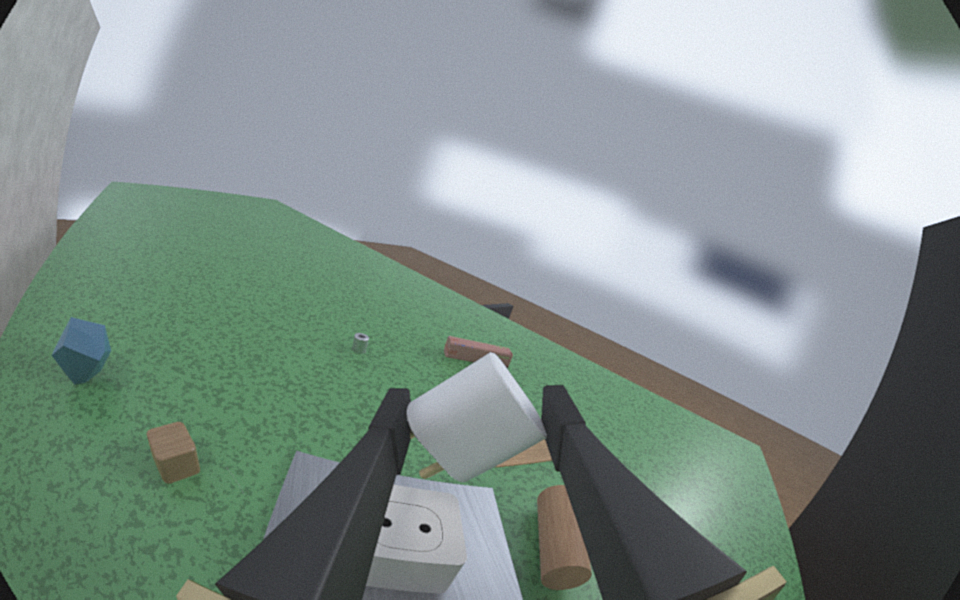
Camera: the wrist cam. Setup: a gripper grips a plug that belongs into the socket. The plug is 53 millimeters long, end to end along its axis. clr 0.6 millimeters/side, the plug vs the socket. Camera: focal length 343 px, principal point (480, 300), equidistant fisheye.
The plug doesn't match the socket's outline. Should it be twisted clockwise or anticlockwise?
anticlockwise
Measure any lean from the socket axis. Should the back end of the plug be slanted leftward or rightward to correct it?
It should be slanted leftward.
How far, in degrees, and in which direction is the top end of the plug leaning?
38° to the right
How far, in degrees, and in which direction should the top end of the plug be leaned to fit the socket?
38° to the left
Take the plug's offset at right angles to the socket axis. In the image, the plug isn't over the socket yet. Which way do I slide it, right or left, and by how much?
Right, 8.0 mm
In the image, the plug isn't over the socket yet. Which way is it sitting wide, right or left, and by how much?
Left, 8.0 mm
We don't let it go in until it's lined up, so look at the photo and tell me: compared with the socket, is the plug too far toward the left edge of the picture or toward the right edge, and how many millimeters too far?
Toward the left edge, 8.0 mm
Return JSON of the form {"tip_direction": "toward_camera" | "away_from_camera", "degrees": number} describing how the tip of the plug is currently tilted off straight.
{"tip_direction": "toward_camera", "degrees": 6}
